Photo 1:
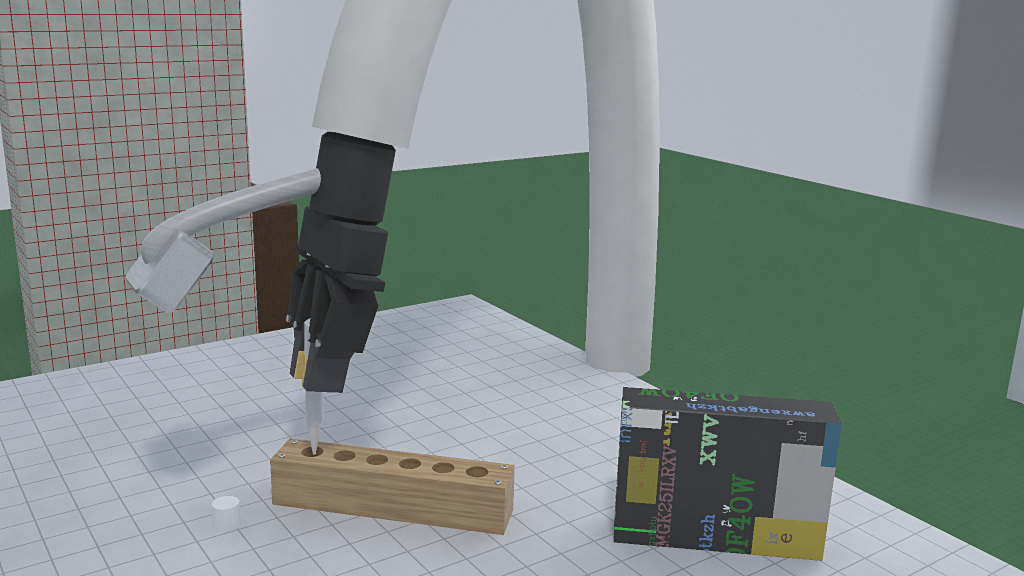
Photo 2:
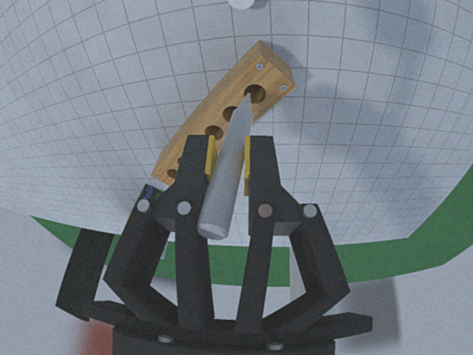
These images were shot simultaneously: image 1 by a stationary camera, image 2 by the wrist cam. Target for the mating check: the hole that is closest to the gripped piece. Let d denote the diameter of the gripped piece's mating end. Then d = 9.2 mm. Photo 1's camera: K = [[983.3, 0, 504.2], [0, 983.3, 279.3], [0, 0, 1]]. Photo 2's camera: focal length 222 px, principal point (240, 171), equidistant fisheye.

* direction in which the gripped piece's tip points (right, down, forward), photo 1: [-0.07, 0.93, 0.36]
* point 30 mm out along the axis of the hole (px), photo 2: (253, 122)
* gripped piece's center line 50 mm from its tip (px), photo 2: (234, 148)
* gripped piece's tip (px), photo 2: (248, 94)
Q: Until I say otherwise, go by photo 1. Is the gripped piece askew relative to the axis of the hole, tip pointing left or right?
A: left
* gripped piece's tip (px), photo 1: (314, 453)
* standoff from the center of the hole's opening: 0.0002 m
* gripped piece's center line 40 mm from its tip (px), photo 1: (314, 398)
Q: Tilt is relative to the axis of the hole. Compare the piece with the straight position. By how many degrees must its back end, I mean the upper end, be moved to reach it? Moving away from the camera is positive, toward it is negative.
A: +5°
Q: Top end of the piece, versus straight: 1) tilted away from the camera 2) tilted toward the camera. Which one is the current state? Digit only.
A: 2
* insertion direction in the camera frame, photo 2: [0.08, -0.75, 0.66]
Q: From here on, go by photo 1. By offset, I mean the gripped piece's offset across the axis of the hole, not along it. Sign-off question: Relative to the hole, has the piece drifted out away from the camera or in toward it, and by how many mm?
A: In toward the camera, 3.5 mm
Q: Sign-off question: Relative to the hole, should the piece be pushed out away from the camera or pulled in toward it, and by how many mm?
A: Out away from the camera, 3.5 mm
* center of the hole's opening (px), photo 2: (254, 94)
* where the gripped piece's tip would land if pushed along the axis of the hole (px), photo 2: (248, 94)
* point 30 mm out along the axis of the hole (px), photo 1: (310, 408)
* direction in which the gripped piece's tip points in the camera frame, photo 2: [0.16, -0.74, 0.65]
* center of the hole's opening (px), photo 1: (312, 451)
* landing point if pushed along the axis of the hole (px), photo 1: (314, 454)
